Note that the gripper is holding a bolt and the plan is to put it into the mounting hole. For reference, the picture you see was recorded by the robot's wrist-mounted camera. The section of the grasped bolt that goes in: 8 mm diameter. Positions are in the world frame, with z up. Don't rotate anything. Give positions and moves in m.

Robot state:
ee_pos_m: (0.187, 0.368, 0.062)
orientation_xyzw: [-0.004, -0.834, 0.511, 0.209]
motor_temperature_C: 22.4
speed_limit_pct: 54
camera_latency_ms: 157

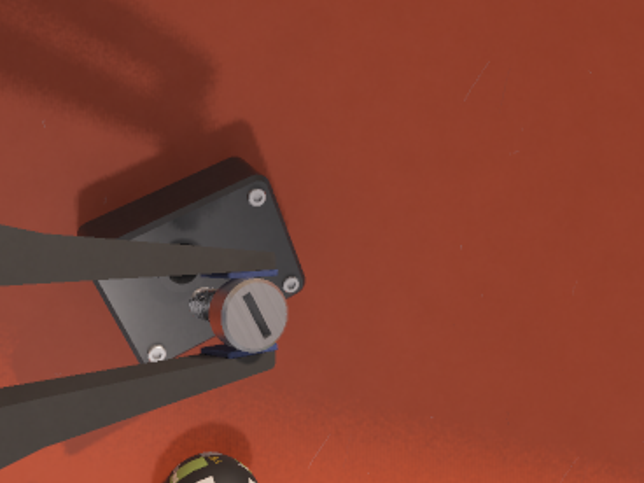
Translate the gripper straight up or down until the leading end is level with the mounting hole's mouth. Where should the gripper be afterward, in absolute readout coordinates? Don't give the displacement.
(0.187, 0.368, 0.041)
